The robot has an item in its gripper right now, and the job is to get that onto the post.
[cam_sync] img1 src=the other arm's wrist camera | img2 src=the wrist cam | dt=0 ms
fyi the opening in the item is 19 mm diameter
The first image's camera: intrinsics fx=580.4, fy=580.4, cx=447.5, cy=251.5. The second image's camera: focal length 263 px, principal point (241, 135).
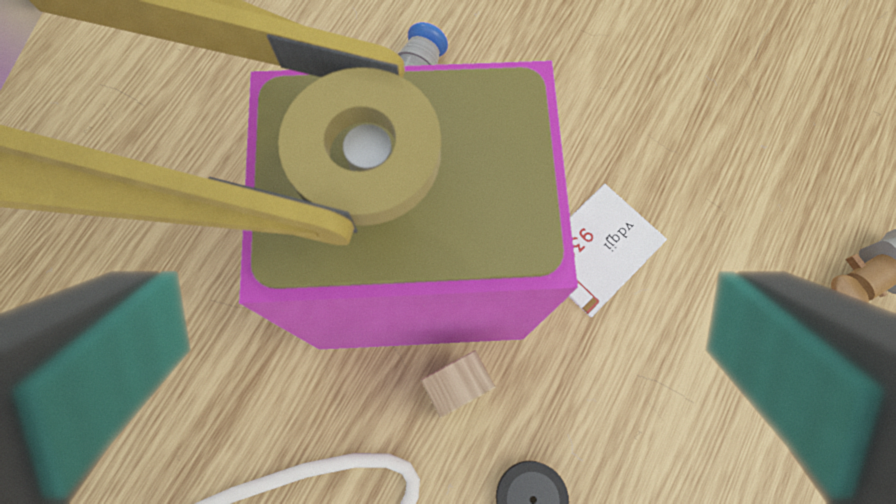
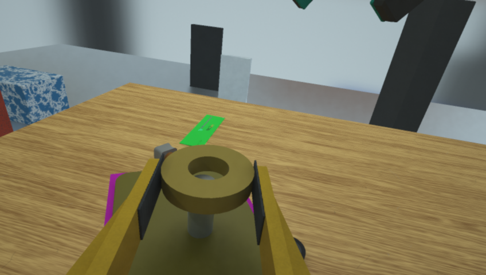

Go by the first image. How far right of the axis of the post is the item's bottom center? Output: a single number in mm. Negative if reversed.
-1.4
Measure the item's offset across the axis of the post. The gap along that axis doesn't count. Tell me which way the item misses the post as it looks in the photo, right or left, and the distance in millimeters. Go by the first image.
Left, 1.4 millimeters
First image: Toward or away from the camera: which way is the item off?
Toward the camera
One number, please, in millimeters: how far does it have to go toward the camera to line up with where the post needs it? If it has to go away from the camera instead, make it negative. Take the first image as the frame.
-2.1 mm
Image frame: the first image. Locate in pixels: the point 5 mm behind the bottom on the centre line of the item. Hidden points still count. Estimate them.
(361, 145)
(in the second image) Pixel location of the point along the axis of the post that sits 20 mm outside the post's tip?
(204, 146)
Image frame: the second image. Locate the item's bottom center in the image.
(207, 182)
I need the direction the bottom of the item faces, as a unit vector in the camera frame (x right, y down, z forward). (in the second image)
[-0.10, 0.89, 0.45]
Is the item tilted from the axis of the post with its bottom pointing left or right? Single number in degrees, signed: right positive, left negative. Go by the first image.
0
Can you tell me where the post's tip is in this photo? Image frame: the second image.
(202, 182)
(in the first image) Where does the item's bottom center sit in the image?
(364, 153)
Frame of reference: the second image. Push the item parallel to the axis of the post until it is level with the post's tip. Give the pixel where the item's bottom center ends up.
(207, 183)
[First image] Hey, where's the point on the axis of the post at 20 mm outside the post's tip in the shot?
(357, 108)
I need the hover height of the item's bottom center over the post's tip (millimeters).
0.2 mm
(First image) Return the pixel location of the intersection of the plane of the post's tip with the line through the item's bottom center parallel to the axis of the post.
(364, 153)
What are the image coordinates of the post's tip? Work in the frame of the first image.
(367, 145)
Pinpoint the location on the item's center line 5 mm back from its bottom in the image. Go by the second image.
(208, 174)
